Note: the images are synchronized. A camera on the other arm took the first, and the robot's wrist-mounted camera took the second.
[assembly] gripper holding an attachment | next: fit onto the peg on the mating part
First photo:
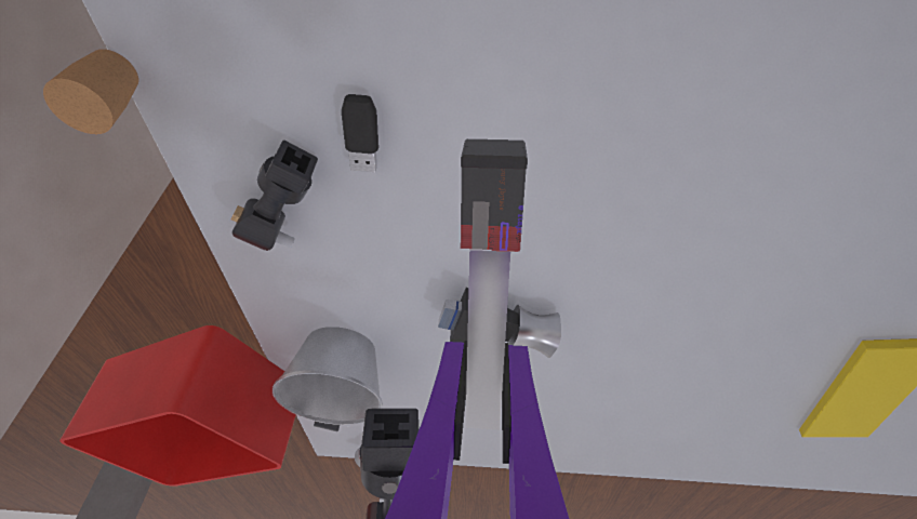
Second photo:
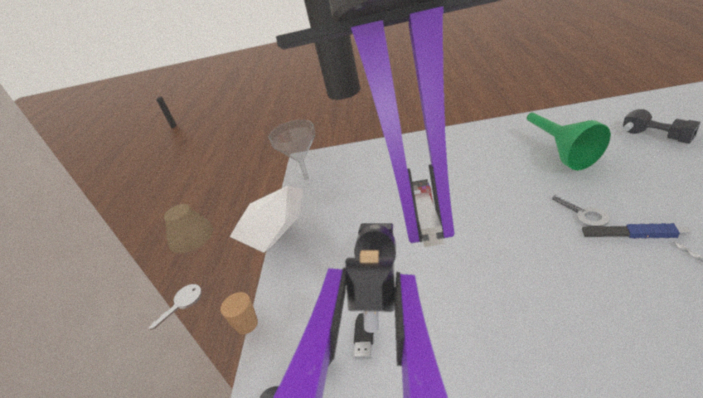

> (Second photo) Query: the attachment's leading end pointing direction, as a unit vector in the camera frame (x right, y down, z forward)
[0.12, -0.26, 0.96]
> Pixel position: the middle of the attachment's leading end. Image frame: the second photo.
(377, 238)
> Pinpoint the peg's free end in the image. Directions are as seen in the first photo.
(483, 416)
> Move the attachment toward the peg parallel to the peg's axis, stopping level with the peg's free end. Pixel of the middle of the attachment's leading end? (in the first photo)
(390, 421)
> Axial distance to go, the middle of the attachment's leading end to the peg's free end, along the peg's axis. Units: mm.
2.1 mm
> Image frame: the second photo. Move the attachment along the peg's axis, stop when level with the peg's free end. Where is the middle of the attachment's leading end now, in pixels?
(377, 237)
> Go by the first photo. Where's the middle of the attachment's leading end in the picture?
(391, 426)
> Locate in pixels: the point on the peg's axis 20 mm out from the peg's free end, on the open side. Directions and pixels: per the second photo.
(437, 252)
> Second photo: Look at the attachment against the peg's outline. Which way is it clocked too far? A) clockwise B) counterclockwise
A
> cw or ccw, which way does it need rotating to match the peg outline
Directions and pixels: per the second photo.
ccw
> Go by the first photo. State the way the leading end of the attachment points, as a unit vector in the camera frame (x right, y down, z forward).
[0.05, -0.90, -0.43]
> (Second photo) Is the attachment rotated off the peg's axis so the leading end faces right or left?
right
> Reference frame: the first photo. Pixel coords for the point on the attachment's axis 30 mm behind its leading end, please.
(391, 492)
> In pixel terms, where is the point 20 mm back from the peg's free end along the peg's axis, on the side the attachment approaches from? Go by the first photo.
(481, 460)
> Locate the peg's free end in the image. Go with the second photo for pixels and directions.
(432, 236)
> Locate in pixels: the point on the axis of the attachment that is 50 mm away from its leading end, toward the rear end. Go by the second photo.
(370, 281)
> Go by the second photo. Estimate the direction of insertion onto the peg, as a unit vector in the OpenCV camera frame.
[0.08, -0.29, 0.95]
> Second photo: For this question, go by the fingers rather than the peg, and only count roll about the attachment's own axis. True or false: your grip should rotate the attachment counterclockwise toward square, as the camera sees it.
False
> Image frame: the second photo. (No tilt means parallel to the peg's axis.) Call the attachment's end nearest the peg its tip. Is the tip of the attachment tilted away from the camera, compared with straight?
Yes
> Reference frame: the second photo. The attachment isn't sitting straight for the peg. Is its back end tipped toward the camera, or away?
Toward
